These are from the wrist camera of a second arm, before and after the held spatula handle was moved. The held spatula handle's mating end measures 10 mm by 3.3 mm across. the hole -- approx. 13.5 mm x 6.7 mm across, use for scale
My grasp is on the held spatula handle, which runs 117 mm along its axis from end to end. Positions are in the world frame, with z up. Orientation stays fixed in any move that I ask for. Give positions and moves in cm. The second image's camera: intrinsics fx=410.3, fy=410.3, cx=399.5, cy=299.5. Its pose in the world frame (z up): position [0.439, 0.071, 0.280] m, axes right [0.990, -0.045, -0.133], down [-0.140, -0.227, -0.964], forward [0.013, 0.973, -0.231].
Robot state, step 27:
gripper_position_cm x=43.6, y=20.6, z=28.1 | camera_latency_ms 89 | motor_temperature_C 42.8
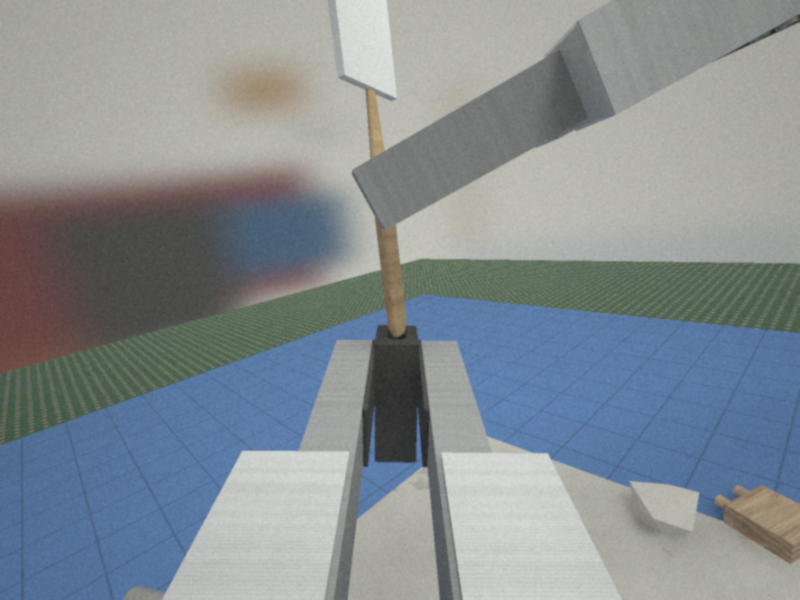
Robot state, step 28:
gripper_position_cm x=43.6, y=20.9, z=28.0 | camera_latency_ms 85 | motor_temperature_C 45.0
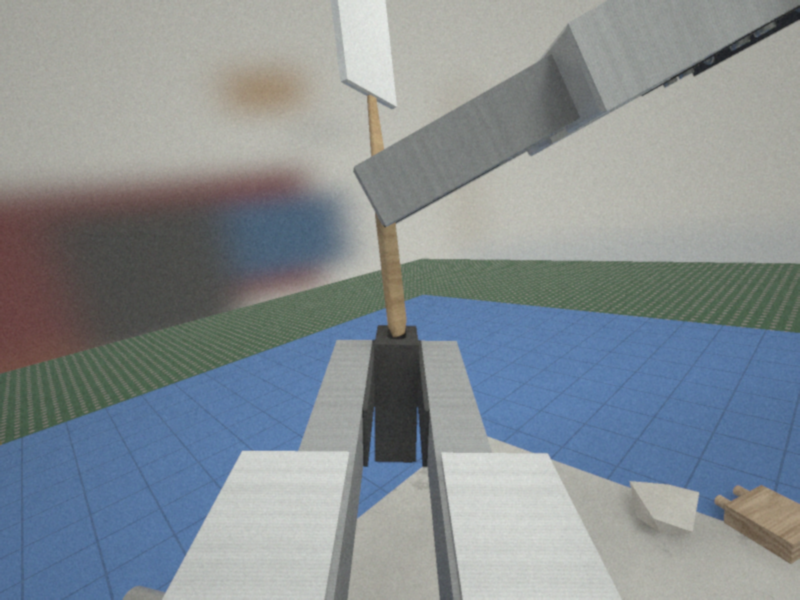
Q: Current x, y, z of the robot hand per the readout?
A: x=43.6, y=20.9, z=28.0

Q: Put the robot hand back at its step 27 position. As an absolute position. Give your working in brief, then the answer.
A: Now at x=43.6, y=20.9, z=28.0
Move by x=0.0, y=-0.3, z=0.1
x: 43.6 + 0.0 = 43.6
y: 20.9 - 0.3 = 20.6
z: 28.0 + 0.1 = 28.1
Answer: x=43.6, y=20.6, z=28.1
